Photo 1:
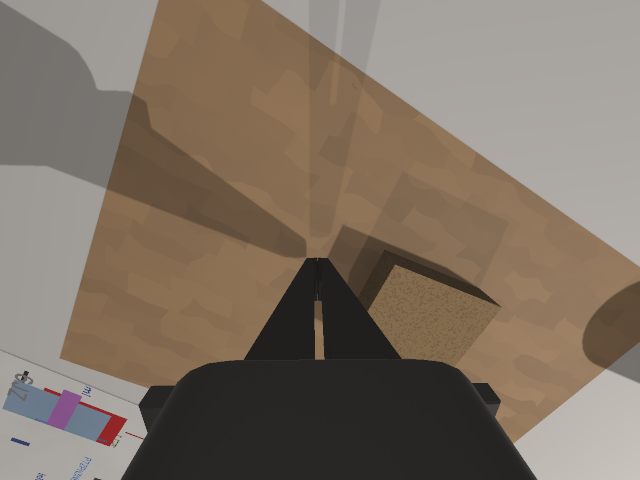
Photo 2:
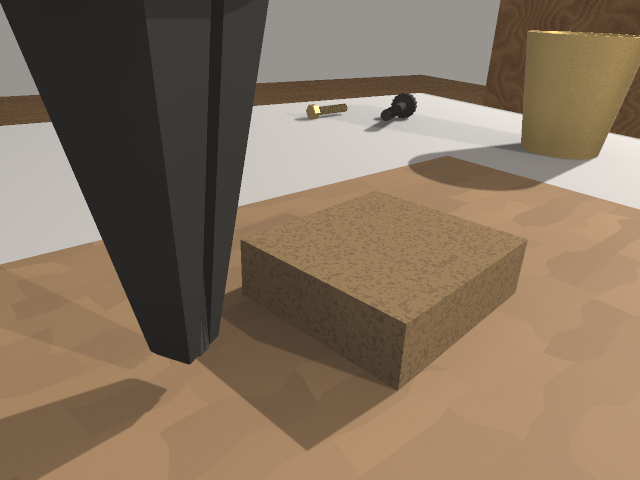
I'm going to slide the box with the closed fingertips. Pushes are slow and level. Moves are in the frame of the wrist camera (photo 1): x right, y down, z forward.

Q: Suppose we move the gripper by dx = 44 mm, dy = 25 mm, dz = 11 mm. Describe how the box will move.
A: It slides along with almost no turn.

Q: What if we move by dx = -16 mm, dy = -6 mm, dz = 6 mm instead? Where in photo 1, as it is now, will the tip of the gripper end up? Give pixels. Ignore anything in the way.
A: (292, 256)

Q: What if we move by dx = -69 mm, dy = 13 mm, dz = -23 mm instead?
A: (185, 295)

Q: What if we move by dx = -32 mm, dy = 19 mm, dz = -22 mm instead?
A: (255, 306)

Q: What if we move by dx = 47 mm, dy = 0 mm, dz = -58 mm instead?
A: (439, 282)
